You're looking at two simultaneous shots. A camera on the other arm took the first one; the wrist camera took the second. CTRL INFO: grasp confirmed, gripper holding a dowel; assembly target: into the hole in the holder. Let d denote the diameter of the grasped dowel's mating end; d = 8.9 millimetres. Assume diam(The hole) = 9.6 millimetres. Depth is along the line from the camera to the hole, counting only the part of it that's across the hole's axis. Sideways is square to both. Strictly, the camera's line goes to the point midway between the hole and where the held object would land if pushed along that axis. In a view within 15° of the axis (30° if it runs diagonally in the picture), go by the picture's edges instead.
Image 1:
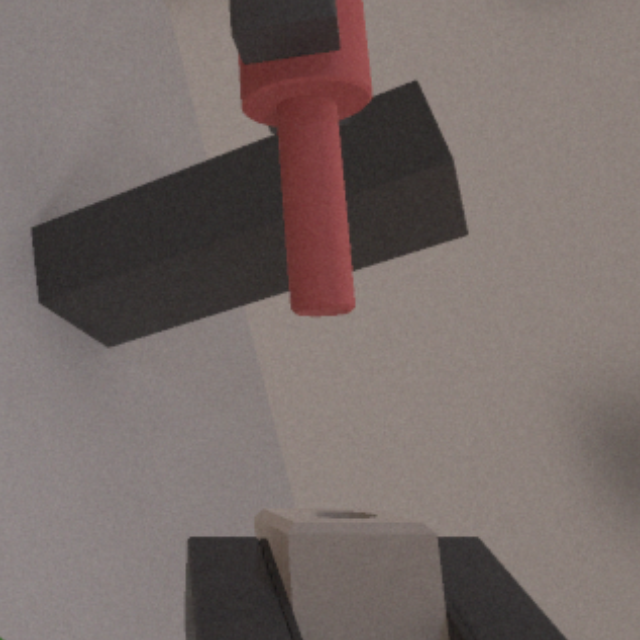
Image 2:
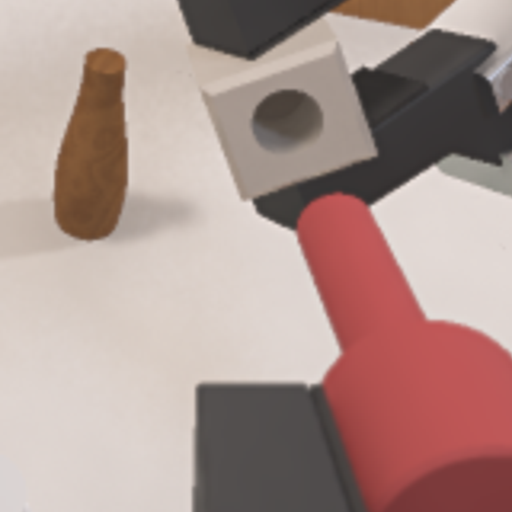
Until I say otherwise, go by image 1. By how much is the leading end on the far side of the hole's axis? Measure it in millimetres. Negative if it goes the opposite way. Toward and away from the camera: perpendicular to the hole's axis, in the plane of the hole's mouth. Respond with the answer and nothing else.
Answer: 0.0
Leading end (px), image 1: (323, 312)
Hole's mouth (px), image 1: (339, 514)
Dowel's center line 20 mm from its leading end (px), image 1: (311, 177)
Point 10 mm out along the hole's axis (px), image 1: (333, 435)
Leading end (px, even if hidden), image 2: (334, 227)
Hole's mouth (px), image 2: (287, 122)
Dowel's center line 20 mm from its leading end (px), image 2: (383, 334)
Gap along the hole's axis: 26.6 mm
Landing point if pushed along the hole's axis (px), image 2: (287, 122)
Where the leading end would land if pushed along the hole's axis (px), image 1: (339, 514)
